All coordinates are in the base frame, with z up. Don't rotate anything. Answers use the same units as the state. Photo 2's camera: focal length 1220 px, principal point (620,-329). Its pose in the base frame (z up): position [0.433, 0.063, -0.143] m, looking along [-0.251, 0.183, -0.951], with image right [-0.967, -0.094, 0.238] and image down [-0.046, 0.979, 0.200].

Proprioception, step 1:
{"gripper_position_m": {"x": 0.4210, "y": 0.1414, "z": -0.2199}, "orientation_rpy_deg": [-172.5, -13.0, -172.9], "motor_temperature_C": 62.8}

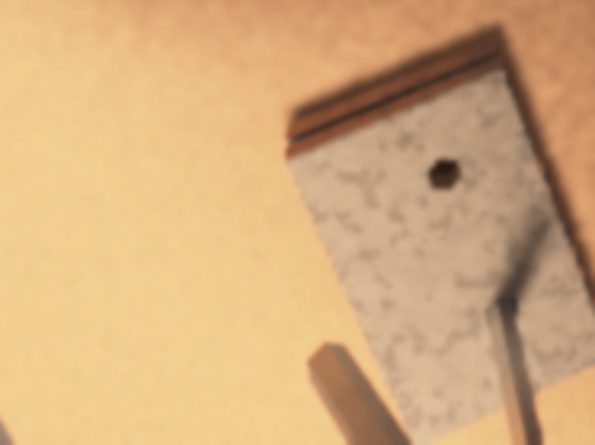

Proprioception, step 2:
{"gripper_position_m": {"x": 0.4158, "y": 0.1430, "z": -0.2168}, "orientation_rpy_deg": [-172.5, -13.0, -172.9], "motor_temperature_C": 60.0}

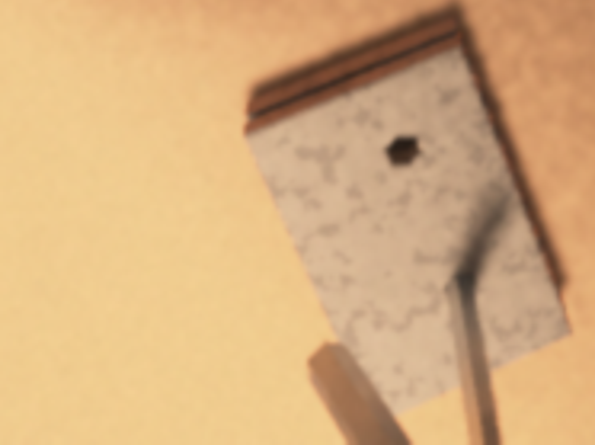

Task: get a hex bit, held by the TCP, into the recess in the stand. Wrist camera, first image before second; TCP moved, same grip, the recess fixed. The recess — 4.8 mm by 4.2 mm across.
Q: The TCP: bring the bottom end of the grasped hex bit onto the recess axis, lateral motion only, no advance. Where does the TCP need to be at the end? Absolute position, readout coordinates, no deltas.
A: {"x": 0.4053, "y": 0.1498, "z": -0.2168}
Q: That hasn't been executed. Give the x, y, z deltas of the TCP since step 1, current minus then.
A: {"x": -0.0052, "y": 0.0016, "z": 0.0031}
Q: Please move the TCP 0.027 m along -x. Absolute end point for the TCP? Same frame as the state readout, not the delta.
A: {"x": 0.3888, "y": 0.1430, "z": -0.2168}
